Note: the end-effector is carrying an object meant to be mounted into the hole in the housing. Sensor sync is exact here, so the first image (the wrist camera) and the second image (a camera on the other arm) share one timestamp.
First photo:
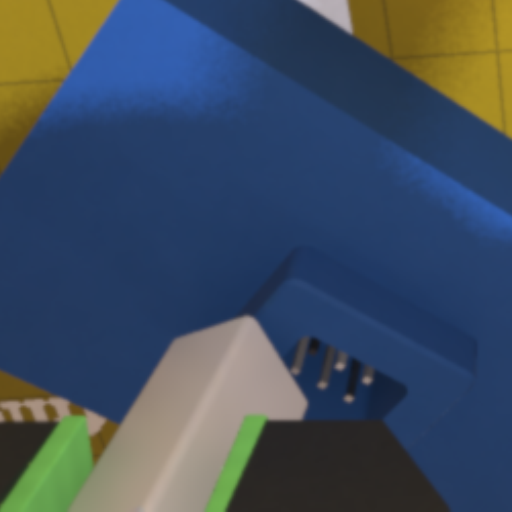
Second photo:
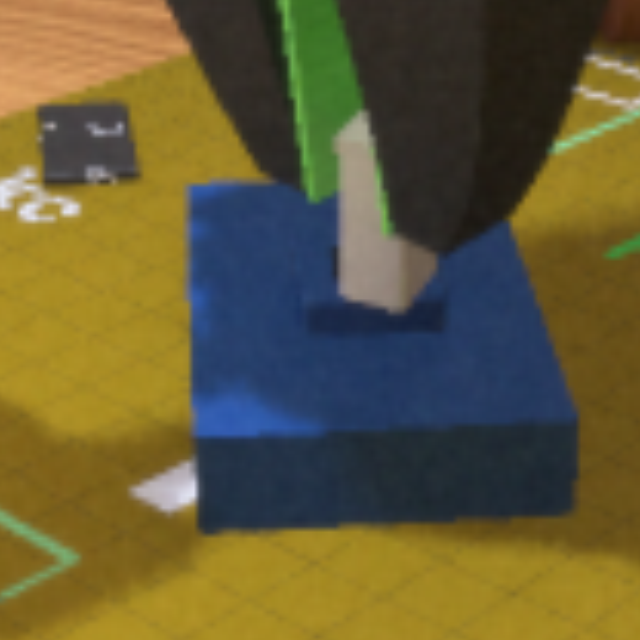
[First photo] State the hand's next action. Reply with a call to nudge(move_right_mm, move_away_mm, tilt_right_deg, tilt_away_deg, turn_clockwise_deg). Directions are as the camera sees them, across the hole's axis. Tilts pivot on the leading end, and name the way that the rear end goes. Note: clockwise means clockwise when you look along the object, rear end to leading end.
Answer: nudge(8.3, 1.0, 6, 3, -29)
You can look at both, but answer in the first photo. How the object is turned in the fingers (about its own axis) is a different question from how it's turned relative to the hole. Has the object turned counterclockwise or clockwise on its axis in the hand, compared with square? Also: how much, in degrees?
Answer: counterclockwise, 23°
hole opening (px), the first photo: (332, 390)
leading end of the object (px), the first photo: (241, 372)
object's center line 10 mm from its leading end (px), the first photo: (196, 461)
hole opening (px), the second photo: (367, 263)
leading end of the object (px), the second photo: (389, 284)
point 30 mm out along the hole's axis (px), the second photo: (368, 39)
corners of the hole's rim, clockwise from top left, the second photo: (328, 245), (399, 243), (408, 281), (335, 284)
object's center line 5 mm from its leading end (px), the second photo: (390, 249)
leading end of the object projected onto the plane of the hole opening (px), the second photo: (389, 290)
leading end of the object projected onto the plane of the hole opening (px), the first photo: (244, 365)
